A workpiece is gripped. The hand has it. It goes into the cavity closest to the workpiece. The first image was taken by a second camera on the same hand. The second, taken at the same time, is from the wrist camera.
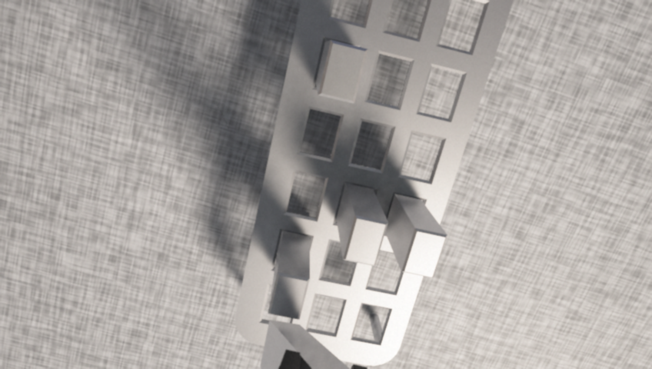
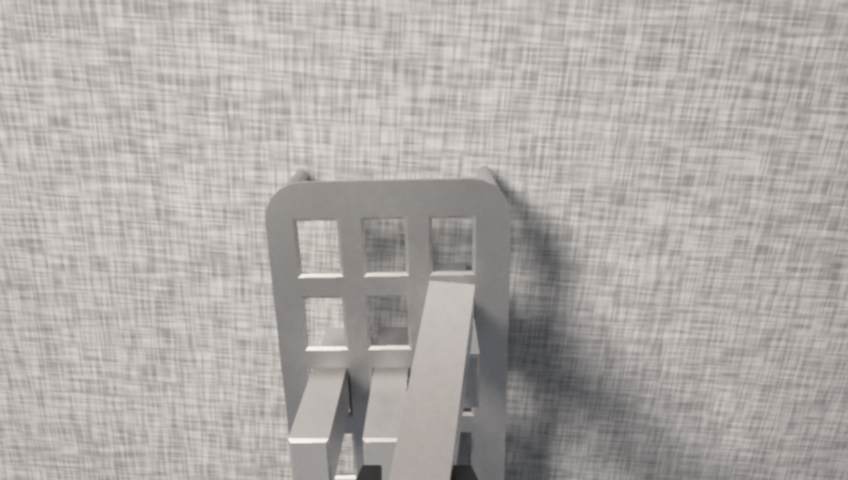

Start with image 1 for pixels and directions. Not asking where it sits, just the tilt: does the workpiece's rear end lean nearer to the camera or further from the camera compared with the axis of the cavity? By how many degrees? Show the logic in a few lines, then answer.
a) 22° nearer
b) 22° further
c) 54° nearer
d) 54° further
Tip at [279, 344]
10 mm back along its center line: [284, 351]
If it were straight, that would be at [277, 361]
The difference has a component of 9.4 px nearer to the camera
At about 2.46 px/mm, that's 9.4 / 2.46 = 3.8 mm
Its rear end leans asin(3.8 / 10) = 22° that way, so its tip points further from the camera
Answer: a
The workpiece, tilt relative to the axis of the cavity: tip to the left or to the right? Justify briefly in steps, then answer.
Tip at [279, 344]
10 mm back along its center line: [284, 351]
If it were straight, that would be at [277, 361]
The difference has a component of 5.8 px to the right
At about 2.87 px/mm, that's 5.8 / 2.87 = 2.0 mm
Its rear end leans asin(2.0 / 10) = 12° that way, so its tip points to the left
Answer: Left
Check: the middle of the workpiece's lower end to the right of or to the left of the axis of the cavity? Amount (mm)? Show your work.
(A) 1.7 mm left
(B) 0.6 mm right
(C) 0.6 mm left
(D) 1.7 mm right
Tip at [279, 344], cavity at [279, 306]
Gap along the axis ≈ 32.8 mm
Pushed straight in, it lands at [284, 298]
Its miss has a component of 3.9 px to the right
Scale that way ≈ 2.29 px/mm
Offset = 3.9 / 2.29 = 1.7 mm
Answer: D
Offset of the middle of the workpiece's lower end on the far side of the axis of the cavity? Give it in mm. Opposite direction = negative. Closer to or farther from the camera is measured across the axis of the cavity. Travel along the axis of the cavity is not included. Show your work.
Image 1: tip at [279, 344], cavity at [279, 306]
Image 2: tip at [452, 302], cavity at [452, 246]
Let g be the gap along the axis, d the offset away from image 1's camera, and s the offset to the right in image 1
s ≈ 1.7 mm
In image 1 it looks 13.5 mm out along the axis: 0.51 g + 0.86 d - 0.01 s = 13.5
In image 2 it looks 14.6 mm out along the axis: 0.33 g - 0.94 d + 0.01 s = 14.6
Solving: g = 33.1 mm, d = -3.9 mm
Answer: -3.9
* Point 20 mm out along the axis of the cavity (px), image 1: [276, 333]
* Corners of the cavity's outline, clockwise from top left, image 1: [269, 286], [297, 291], [289, 326], [261, 321]
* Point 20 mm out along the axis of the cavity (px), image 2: [455, 269]
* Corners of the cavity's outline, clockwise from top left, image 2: [432, 219], [472, 218], [472, 272], [432, 272]
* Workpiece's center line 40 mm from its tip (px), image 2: [430, 441]
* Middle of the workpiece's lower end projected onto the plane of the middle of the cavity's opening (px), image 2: [448, 258]
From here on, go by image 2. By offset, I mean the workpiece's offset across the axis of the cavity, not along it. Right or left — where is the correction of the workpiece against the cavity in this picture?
Right
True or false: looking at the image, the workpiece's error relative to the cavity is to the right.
False
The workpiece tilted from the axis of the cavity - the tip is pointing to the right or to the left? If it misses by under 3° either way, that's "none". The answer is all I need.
Right
